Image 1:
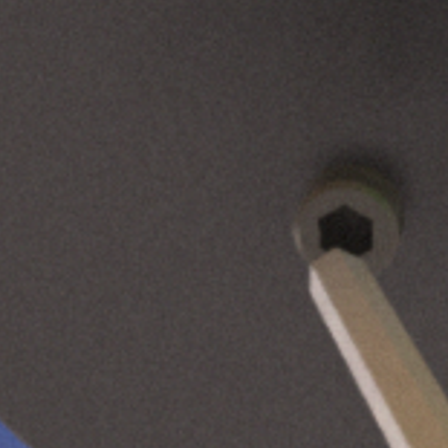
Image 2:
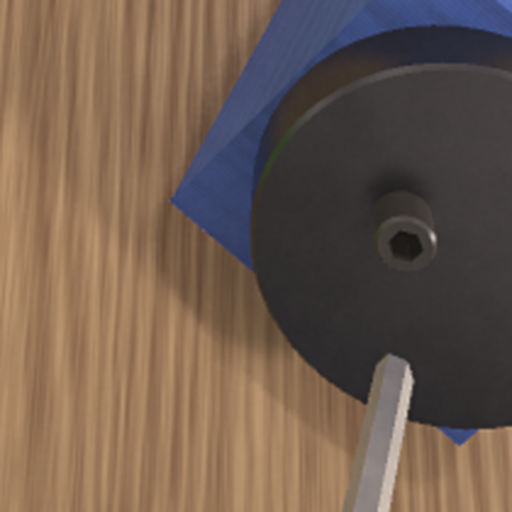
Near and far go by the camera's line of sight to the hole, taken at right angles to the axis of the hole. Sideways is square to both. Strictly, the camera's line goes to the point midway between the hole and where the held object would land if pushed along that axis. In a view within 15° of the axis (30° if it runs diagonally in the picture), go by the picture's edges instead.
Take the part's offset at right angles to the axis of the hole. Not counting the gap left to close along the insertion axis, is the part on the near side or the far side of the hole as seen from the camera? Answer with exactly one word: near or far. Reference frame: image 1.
near
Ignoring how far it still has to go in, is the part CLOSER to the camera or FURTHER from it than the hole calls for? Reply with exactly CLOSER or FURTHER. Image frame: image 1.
CLOSER
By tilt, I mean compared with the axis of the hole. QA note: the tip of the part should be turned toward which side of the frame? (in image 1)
Right
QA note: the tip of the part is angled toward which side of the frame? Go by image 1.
Left
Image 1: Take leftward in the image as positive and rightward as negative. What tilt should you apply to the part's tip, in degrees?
-15°
